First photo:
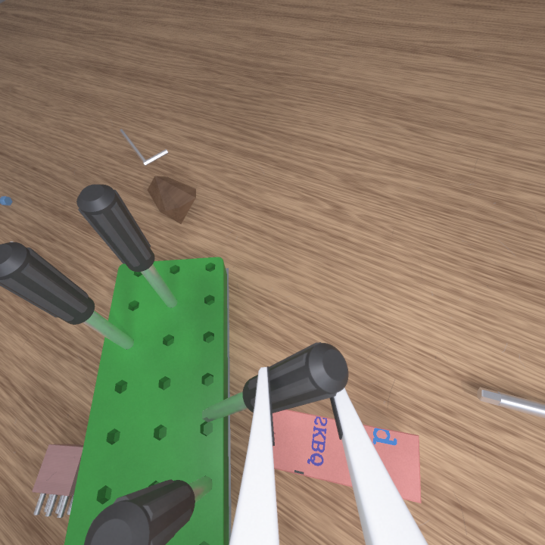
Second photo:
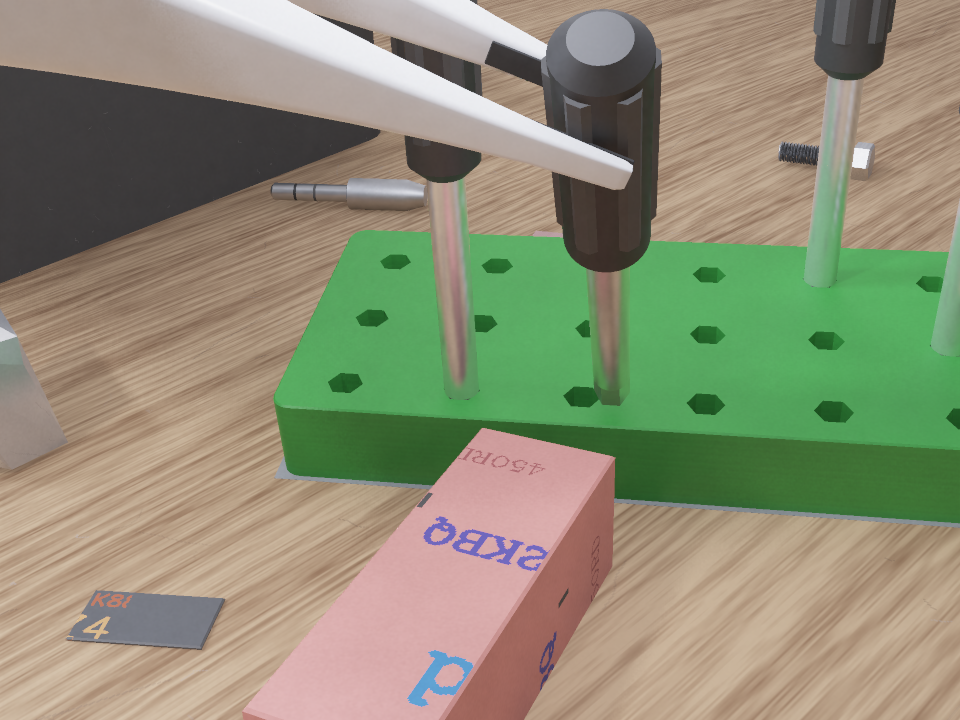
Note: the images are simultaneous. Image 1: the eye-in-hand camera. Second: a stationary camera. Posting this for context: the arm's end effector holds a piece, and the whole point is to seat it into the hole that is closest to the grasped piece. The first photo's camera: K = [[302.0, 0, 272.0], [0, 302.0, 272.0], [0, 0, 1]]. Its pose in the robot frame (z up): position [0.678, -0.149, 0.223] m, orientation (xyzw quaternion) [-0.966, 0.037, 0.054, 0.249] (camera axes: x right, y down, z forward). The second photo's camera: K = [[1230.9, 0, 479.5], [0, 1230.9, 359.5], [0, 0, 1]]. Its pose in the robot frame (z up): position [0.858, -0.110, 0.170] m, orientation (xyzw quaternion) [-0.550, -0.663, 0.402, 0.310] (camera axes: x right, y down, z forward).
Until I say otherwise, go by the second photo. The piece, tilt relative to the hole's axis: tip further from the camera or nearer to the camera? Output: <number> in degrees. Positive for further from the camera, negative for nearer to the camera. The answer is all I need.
29

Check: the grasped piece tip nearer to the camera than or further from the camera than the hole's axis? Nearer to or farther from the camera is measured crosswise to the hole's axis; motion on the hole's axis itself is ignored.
nearer

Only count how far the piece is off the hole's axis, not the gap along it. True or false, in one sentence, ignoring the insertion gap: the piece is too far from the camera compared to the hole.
False, it is not too far from the camera.

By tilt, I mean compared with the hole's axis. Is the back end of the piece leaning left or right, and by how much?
Left, 2°

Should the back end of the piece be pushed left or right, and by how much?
Right, 2°

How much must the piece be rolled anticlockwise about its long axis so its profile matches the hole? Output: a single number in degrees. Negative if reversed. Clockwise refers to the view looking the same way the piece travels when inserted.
0

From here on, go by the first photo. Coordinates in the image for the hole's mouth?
[206, 428]

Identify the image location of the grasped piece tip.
[207, 414]

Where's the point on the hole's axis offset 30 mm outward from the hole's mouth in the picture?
[195, 425]

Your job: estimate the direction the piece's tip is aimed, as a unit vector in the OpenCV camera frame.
[-0.48, 0.47, 0.74]

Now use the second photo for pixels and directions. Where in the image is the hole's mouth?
[581, 396]

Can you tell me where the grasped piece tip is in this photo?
[612, 391]

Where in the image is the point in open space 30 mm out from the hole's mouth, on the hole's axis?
[581, 288]

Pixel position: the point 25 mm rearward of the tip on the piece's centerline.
[610, 344]

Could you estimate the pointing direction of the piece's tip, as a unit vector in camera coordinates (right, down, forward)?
[0.11, 0.42, 0.90]

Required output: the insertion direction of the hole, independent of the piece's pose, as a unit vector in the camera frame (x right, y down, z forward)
[0.05, 0.81, 0.59]

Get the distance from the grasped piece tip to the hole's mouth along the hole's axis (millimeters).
2.8

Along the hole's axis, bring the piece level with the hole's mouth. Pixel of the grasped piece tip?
[611, 401]

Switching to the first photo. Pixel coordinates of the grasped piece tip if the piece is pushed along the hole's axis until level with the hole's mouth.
[208, 415]

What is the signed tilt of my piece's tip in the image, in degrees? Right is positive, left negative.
-29°

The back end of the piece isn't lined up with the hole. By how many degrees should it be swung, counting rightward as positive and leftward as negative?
-29°

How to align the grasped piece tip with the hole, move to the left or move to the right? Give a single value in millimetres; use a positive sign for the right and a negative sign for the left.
-0.5

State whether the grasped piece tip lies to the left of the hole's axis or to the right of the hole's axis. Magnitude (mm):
0.5 mm right
